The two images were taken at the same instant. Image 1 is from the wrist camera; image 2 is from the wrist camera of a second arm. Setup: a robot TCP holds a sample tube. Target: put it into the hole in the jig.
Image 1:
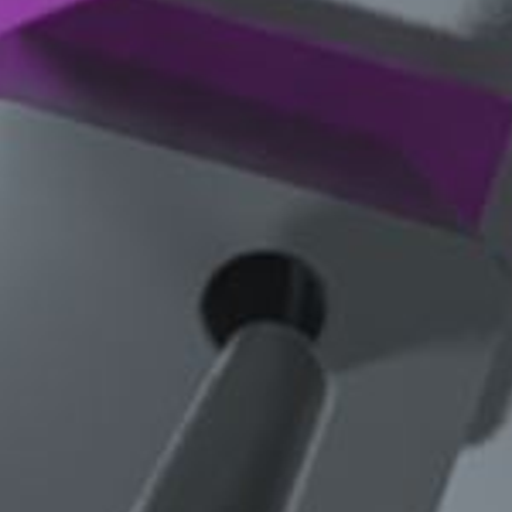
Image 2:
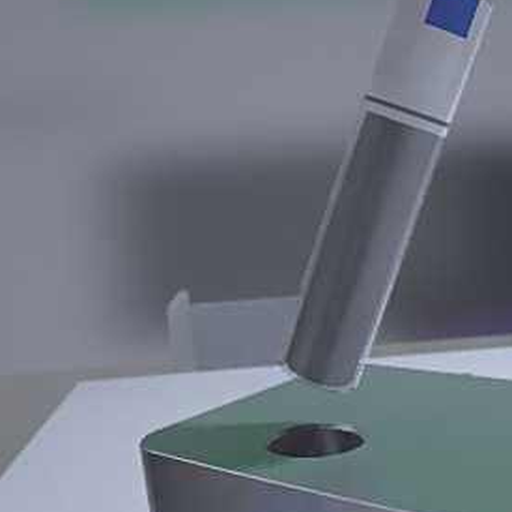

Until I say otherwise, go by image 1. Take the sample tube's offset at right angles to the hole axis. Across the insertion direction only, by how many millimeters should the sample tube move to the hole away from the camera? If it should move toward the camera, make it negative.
-4.1 mm

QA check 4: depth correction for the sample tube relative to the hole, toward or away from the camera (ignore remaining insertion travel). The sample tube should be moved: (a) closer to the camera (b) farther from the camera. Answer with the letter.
a

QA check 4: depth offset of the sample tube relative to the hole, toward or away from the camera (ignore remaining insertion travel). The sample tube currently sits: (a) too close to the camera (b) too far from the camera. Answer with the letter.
b

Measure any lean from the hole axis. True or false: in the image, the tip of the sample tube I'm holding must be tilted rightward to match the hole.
False

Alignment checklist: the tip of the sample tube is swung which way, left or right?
right
